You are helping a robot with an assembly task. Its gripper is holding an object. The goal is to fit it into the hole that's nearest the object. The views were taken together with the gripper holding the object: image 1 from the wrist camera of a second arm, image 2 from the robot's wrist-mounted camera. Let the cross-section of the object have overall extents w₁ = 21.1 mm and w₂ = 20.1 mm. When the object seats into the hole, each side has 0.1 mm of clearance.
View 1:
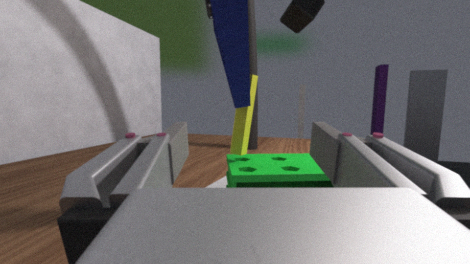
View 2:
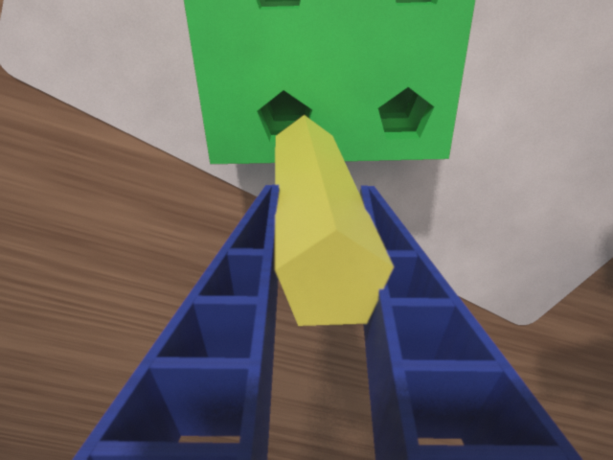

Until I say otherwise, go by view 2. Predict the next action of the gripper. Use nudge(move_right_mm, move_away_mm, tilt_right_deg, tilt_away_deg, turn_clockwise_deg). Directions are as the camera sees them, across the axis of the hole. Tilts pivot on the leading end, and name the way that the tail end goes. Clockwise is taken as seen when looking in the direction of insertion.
nudge(-7.9, -5.8, -3, 7, -2)
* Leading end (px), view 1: (237,152)
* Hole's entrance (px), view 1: (242,159)
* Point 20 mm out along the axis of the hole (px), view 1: (242,143)
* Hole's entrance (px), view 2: (285,119)
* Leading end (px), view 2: (304,145)
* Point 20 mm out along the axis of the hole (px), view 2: (282,138)
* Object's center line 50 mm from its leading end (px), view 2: (314,194)
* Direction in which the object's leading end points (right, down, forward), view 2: [-0.06, -0.44, 0.89]
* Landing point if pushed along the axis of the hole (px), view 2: (304,135)
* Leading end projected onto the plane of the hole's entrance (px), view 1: (237,160)
